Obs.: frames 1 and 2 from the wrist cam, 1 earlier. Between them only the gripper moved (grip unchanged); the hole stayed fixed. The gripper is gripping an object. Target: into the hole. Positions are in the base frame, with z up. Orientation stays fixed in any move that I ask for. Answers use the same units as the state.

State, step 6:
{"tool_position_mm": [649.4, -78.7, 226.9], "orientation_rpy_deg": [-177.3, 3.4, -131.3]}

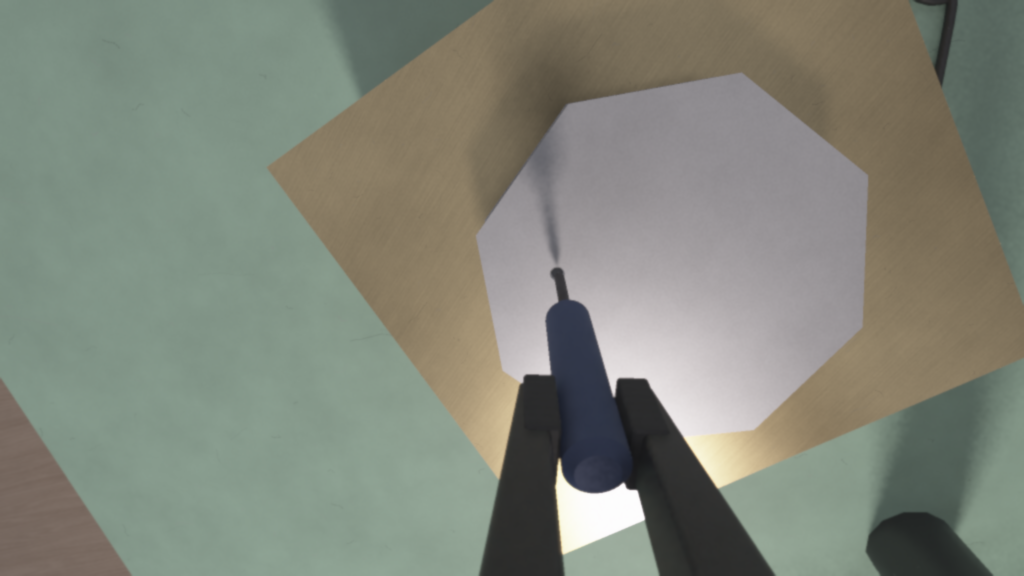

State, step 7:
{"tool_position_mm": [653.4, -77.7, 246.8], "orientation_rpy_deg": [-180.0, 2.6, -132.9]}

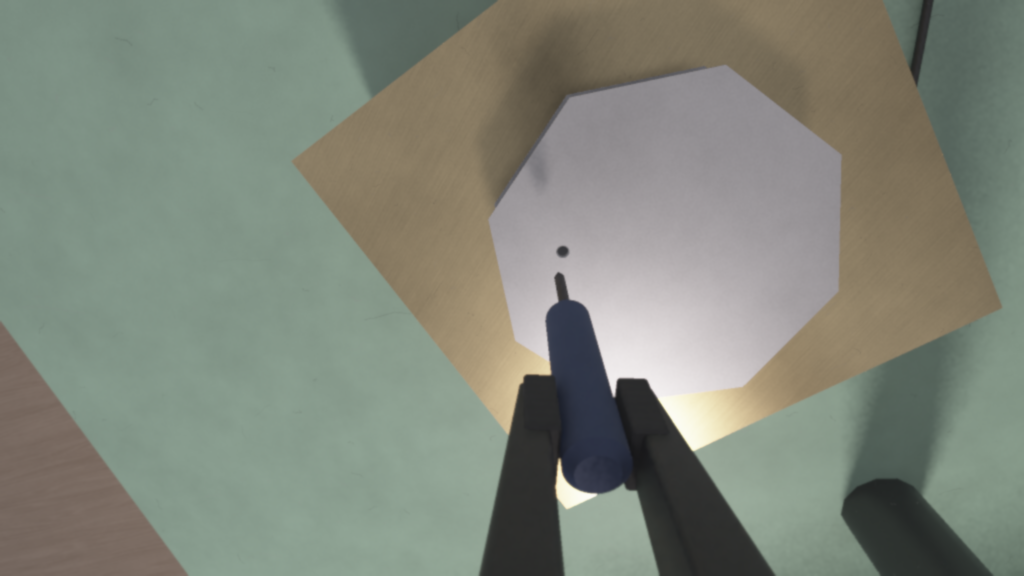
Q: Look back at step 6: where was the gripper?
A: [649.4, -78.7, 226.9]

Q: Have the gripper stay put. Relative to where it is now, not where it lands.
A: [0.0, 0.0, 0.0]
